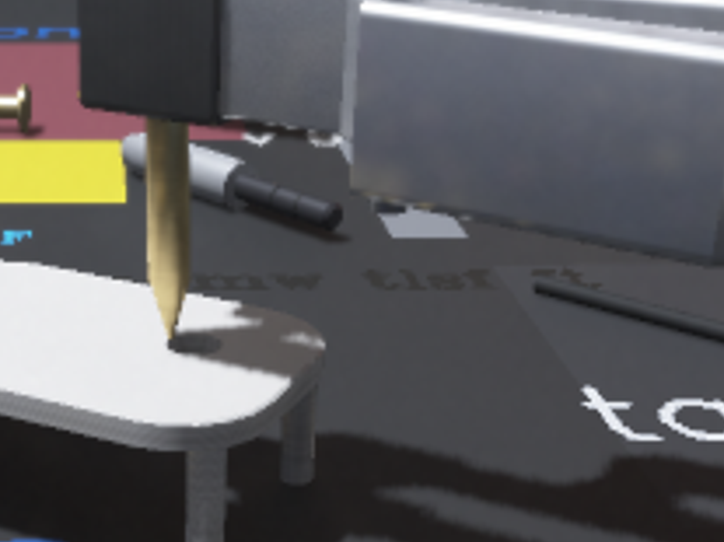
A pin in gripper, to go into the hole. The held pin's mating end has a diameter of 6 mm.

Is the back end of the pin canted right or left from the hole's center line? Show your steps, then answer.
Tip at (170, 338)
20 mm back along its center line: (168, 199)
If it were straight, that would be at (172, 201)
The difference has a component of 4.3 px left
At about 7.37 px/mm, that's 4.3 / 7.37 = 0.6 mm
Its back end leans asin(0.6 / 20) = 2° that way, so its tip points right
=> Left

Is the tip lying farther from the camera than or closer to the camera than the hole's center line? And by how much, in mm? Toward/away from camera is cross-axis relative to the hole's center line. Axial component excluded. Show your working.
Tip at (170, 338), hole at (193, 344)
Gap along the axis ≈ 0.2 mm
Pushed straight in, it lands at (170, 339)
Its miss has a component of 4.5 px farther from the camera
Scale that way ≈ 2.76 px/mm
Offset = 4.5 / 2.76 = 1.6 mm
=> Farther, 1.6 mm
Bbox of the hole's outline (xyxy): [165, 333, 222, 355]
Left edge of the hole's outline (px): (165, 343)
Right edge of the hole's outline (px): (222, 344)
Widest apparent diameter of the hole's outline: 57 px
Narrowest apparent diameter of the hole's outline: 22 px
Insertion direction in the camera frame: [-0.02, 0.92, 0.39]
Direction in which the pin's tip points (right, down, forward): [0.01, 0.94, 0.34]
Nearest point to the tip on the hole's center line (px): (193, 342)
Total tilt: 4°
